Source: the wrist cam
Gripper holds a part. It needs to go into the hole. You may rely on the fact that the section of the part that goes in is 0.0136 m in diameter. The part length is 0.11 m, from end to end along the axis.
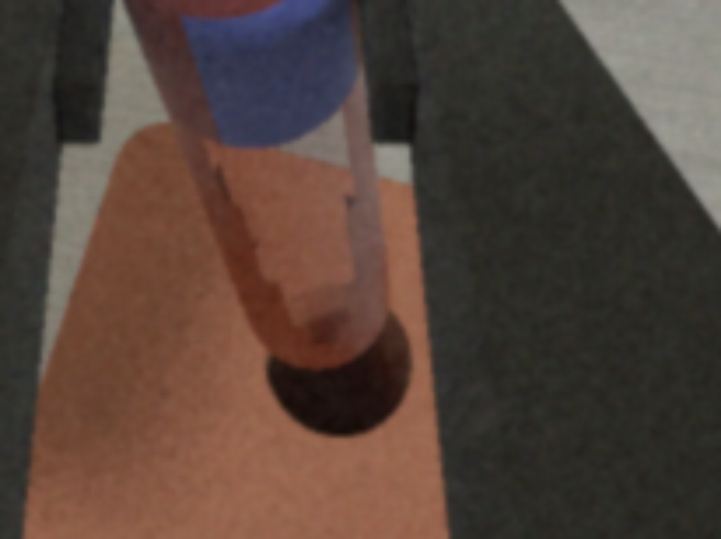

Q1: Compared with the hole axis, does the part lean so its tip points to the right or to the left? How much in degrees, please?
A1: 6 degrees right
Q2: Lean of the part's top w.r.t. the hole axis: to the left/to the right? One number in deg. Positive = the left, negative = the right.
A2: +6
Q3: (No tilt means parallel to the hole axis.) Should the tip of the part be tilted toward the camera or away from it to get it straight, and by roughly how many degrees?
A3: Toward the camera, 2°
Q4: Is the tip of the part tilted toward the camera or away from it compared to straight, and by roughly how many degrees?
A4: Away from the camera, 2°
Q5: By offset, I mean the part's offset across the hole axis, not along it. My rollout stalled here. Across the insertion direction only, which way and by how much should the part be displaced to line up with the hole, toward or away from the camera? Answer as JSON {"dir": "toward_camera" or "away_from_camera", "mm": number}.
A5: {"dir": "away_from_camera", "mm": 1.0}
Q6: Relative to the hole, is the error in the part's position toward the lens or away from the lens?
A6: Toward the lens
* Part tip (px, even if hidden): (316, 293)
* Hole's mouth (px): (338, 358)
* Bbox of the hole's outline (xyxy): [264, 284, 412, 437]
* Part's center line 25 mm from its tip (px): (294, 202)
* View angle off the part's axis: 16 degrees
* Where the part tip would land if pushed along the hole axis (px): (307, 362)
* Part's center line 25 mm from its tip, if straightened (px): (329, 194)
